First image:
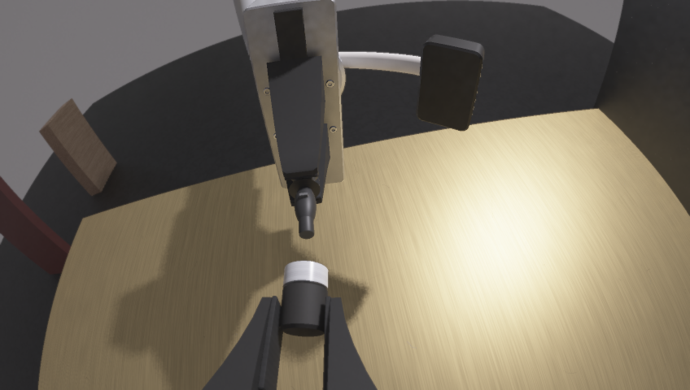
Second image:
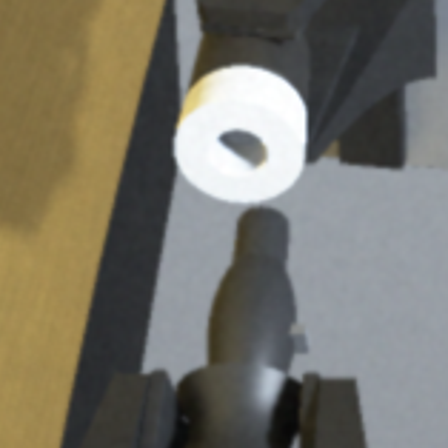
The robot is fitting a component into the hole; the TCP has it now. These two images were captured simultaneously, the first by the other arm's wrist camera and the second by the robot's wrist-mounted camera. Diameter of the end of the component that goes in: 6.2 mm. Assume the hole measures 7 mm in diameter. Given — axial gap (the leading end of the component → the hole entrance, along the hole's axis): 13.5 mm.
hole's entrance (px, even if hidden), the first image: x=306, y=270
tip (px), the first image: x=306, y=234
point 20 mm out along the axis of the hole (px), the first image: x=308, y=227
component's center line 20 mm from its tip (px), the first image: x=304, y=197
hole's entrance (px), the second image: x=238, y=153
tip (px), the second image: x=263, y=223
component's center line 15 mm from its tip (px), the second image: x=252, y=327
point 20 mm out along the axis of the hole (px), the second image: x=222, y=262
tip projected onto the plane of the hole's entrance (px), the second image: x=271, y=151
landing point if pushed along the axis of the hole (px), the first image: x=304, y=265
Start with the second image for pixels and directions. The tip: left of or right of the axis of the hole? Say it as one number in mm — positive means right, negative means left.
4
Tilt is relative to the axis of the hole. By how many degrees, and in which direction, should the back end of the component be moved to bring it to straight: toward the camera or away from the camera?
6°, toward the camera
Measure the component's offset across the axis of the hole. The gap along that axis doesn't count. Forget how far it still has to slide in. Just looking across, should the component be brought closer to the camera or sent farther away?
farther away
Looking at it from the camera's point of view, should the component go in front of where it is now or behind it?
behind
